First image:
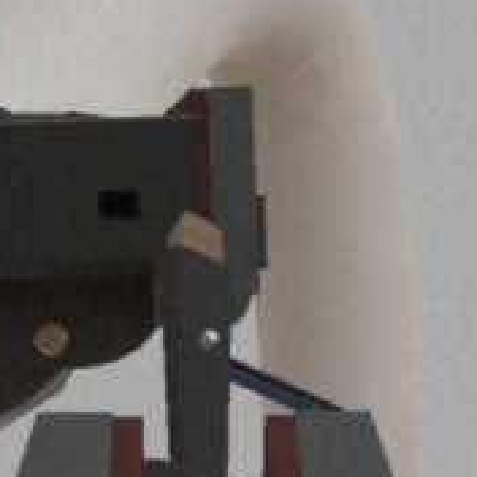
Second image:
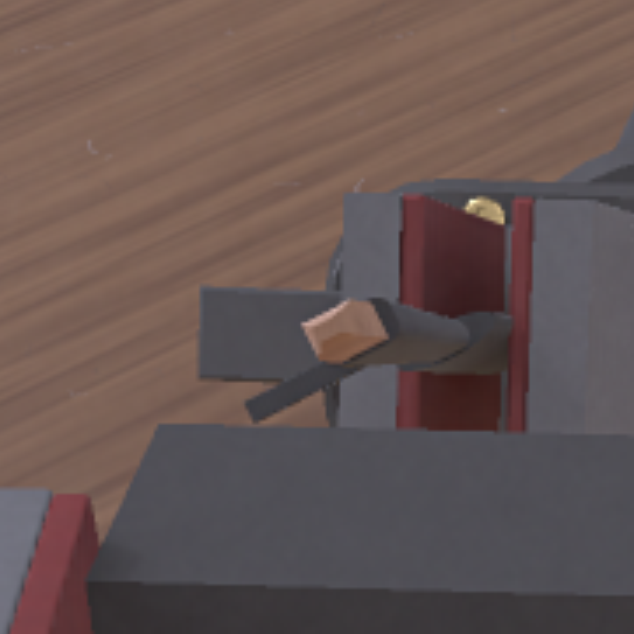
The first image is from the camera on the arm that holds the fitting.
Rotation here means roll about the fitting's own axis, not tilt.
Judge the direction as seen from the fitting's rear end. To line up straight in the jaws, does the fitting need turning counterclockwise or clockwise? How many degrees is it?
29 degrees counterclockwise
